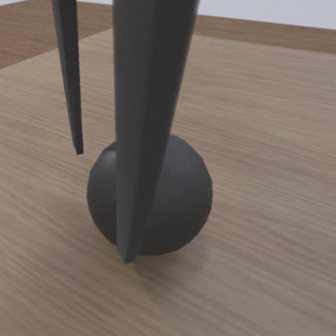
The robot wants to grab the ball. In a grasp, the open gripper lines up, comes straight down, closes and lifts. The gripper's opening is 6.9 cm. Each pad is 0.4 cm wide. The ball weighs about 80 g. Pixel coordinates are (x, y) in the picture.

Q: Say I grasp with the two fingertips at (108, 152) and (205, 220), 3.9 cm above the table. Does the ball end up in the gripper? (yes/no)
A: yes
